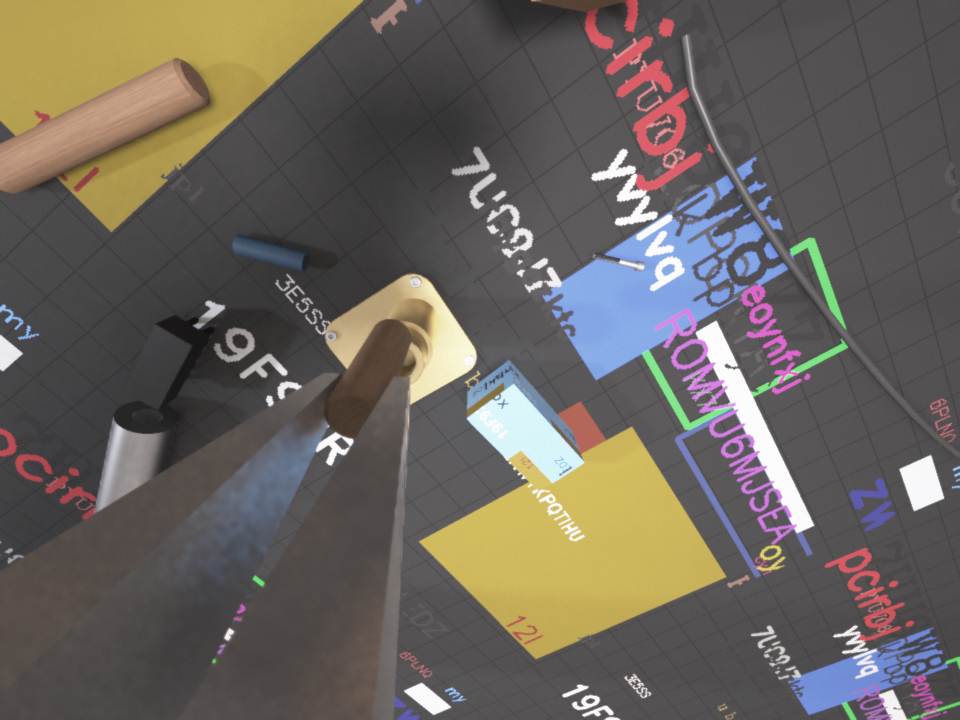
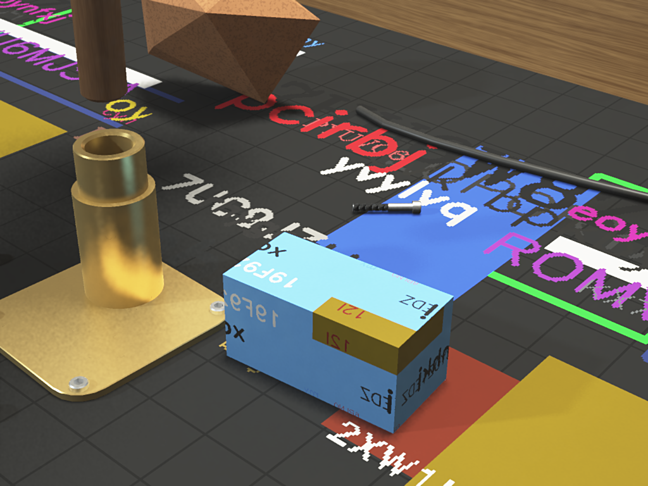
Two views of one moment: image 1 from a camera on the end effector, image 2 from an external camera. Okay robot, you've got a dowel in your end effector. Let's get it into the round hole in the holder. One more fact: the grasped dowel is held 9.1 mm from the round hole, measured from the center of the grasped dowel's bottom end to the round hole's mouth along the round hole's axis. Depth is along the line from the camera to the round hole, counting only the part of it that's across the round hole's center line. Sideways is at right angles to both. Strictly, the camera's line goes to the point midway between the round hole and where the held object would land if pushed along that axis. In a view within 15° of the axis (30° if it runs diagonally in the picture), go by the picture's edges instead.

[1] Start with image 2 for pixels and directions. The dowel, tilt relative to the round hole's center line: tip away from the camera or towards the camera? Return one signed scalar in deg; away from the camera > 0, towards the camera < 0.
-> +0.6
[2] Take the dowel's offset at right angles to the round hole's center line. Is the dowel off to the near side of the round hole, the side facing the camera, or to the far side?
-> far
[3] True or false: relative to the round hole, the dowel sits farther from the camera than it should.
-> True
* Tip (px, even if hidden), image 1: (391, 336)
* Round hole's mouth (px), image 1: (397, 363)
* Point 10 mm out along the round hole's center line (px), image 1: (392, 374)
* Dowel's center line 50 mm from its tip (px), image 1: (356, 410)
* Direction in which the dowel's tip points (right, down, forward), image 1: [-0.02, -0.40, 0.92]
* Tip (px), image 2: (104, 94)
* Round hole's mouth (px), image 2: (108, 143)
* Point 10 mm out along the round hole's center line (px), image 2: (105, 111)
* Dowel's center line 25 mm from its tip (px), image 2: (96, 13)
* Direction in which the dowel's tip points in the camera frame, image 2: [-0.03, 0.85, 0.53]
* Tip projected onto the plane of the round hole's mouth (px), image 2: (107, 123)
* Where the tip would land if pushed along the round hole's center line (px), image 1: (396, 328)
